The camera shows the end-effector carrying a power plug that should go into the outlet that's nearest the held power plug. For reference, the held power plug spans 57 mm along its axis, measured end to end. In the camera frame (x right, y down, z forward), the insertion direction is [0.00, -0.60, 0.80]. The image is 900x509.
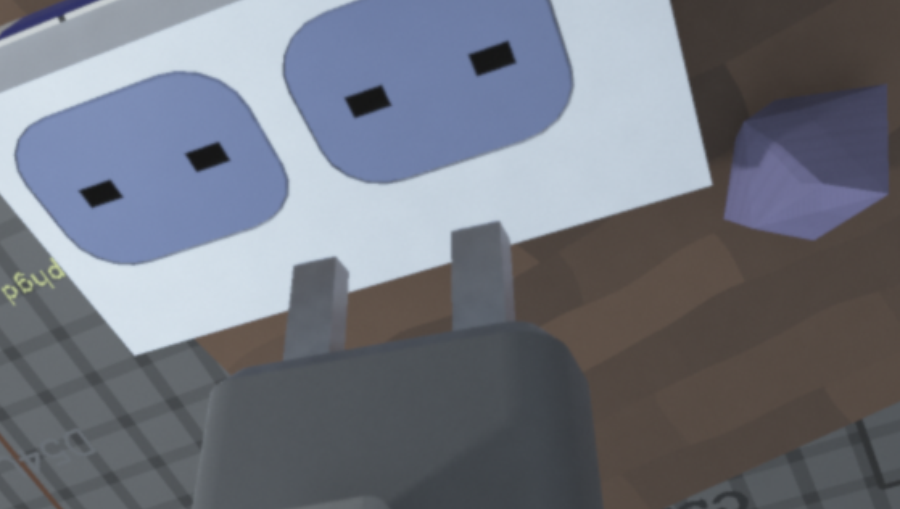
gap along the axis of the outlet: 43.1 mm
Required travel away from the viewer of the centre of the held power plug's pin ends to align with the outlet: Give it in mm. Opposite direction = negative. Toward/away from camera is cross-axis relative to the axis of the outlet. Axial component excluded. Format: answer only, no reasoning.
1.8
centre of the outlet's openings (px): [429, 80]
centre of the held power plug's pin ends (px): [398, 249]
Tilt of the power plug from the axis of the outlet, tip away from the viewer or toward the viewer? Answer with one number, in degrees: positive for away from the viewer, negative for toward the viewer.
-14
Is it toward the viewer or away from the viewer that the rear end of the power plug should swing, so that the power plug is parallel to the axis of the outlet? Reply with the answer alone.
toward
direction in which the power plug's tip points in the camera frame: [0.04, -0.78, 0.62]
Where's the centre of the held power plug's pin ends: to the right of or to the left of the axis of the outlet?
left
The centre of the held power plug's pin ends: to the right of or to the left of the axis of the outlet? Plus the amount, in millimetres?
6.2 mm left
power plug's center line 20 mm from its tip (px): [394, 395]
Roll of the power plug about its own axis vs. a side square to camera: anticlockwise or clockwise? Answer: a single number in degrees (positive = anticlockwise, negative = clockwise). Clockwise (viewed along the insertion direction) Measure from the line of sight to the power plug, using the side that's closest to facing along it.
24
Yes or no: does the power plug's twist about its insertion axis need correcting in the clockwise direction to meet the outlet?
Yes
